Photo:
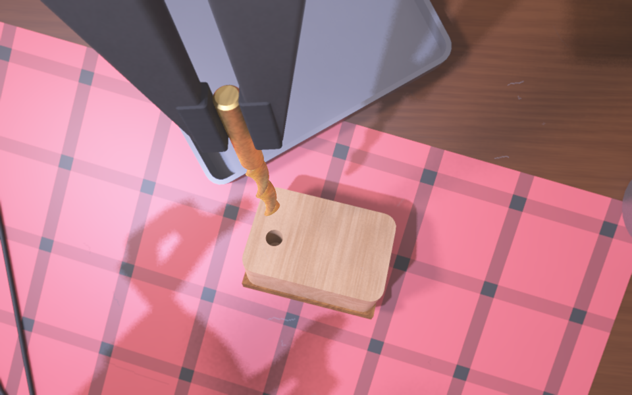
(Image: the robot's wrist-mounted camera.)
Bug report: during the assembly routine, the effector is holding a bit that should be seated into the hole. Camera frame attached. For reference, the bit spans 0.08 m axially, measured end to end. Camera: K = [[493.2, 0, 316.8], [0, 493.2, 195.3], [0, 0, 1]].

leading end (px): (272, 209)
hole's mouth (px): (274, 237)
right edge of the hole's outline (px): (282, 237)
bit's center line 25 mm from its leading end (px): (262, 184)
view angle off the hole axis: 18°
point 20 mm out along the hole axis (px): (272, 223)
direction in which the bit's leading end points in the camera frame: [0.06, 0.38, 0.92]
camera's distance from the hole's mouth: 23.3 cm
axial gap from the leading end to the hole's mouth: 38 mm
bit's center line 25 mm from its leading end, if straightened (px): (269, 183)
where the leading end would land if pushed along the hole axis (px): (275, 238)
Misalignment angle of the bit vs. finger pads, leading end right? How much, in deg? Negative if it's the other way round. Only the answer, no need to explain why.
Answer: 0
